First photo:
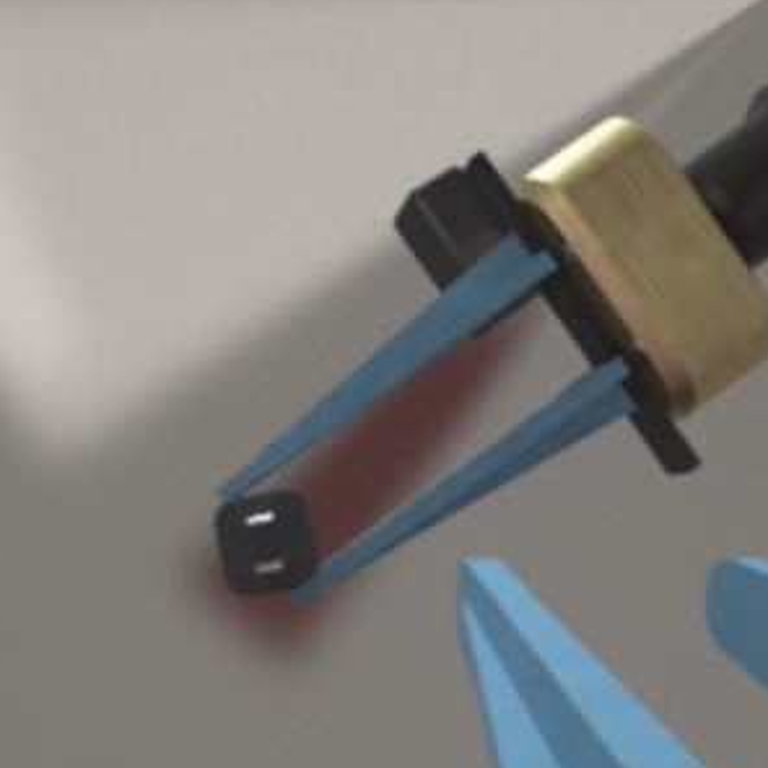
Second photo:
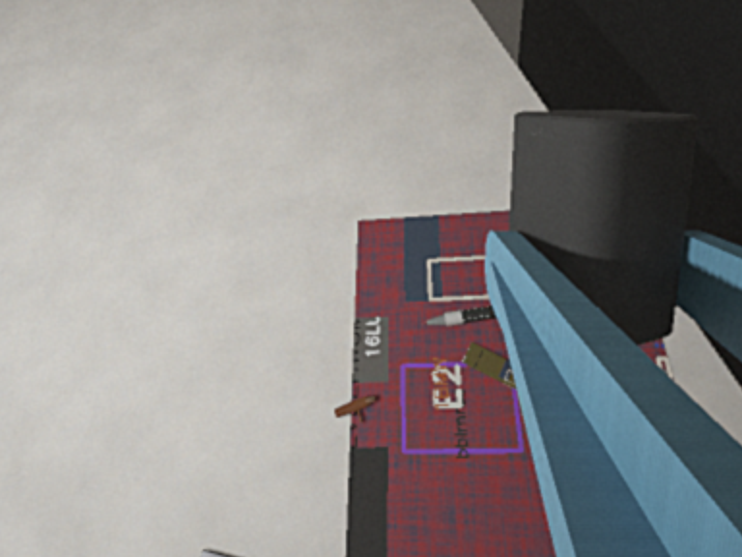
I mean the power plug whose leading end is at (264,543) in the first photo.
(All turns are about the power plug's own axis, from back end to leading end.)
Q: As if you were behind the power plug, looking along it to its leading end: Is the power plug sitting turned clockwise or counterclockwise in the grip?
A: Counterclockwise

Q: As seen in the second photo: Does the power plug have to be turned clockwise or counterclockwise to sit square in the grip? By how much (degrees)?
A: 24 degrees clockwise

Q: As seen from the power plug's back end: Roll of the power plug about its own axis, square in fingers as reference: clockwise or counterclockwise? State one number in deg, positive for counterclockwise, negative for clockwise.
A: +24

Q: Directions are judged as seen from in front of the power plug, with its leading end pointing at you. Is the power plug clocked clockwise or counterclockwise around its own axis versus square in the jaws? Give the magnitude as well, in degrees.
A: 24 degrees clockwise

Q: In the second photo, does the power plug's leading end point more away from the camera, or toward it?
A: Away
